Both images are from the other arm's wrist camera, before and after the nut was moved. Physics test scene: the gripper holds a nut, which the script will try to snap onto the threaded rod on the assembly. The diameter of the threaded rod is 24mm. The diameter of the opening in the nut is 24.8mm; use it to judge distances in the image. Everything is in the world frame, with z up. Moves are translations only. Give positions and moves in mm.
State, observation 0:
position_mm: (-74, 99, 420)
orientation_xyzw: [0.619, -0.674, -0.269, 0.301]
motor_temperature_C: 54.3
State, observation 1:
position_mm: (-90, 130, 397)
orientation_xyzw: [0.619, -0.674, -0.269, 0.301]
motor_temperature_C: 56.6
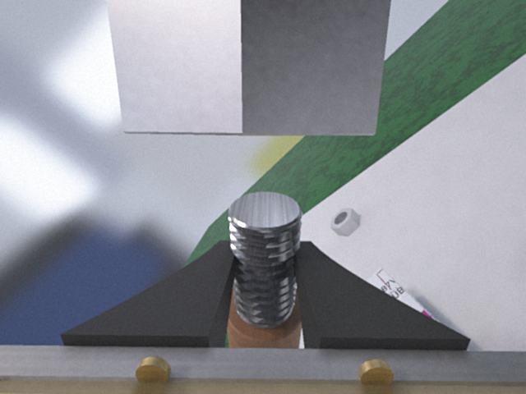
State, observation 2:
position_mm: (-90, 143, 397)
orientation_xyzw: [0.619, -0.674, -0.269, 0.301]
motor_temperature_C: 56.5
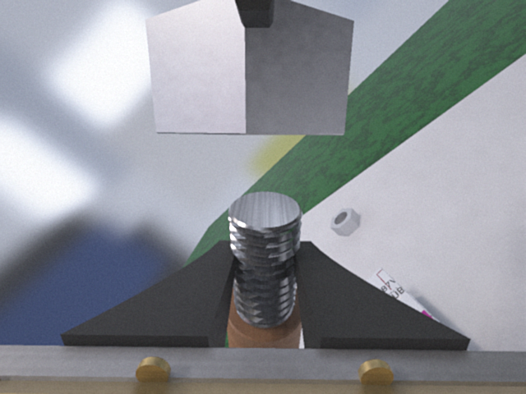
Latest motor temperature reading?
56.5 C
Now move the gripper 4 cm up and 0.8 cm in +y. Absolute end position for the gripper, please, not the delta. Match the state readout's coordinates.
(-90, 151, 437)
